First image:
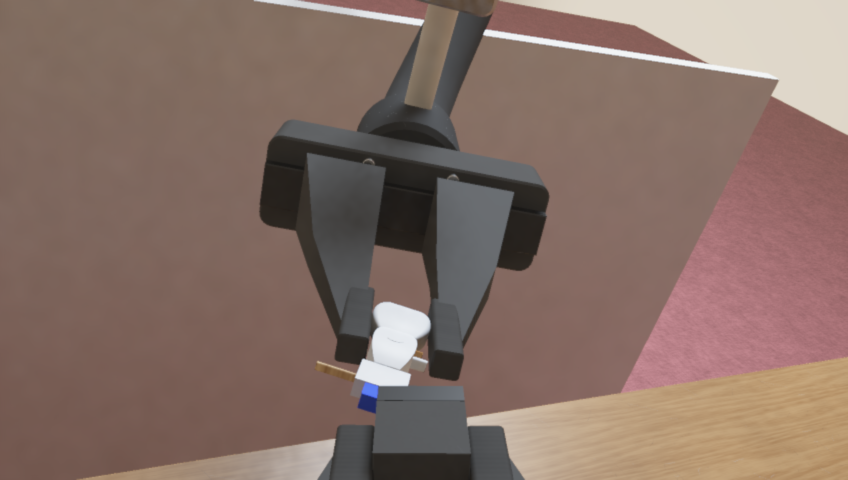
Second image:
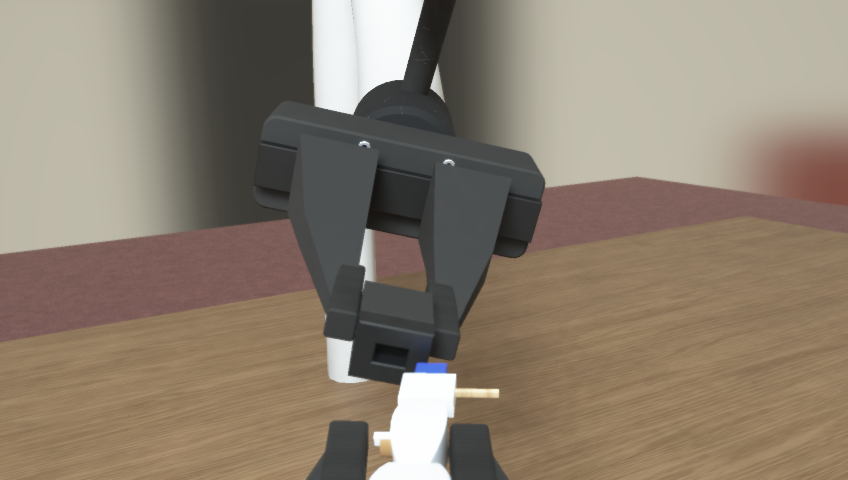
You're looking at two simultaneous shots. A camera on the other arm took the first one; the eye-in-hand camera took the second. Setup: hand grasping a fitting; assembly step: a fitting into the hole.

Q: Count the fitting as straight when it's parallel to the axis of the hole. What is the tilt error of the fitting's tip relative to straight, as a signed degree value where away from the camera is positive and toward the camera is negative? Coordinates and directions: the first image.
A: -4°
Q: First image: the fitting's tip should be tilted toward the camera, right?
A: no
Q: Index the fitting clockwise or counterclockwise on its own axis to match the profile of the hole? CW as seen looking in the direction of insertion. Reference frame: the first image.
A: Clockwise
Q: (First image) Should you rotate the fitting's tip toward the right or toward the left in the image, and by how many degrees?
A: Toward the right, 6°
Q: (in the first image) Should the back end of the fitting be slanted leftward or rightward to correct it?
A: It should be slanted leftward.
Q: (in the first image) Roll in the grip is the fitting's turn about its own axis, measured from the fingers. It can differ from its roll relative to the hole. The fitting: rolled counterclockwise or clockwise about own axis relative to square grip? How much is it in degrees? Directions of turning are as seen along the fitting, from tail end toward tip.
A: Counterclockwise, 6°
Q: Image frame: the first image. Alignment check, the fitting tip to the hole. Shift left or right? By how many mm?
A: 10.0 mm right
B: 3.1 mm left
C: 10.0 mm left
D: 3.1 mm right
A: A
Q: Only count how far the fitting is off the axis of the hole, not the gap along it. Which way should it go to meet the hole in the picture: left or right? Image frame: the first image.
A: Right
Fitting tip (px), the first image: (374, 405)
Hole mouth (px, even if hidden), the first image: (419, 415)
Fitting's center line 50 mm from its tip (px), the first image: (402, 319)
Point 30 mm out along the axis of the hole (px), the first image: (418, 348)
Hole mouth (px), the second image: (390, 356)
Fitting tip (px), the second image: (432, 370)
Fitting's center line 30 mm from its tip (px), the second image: (417, 453)
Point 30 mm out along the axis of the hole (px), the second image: (387, 430)
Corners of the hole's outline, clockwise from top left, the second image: (376, 344), (409, 350), (404, 368), (372, 362)
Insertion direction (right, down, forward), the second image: [-0.02, -0.35, 0.94]
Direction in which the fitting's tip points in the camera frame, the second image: [0.11, -0.39, 0.91]
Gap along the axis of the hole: 3.3 mm
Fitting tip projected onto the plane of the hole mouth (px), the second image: (432, 363)
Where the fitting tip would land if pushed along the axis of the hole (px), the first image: (373, 413)
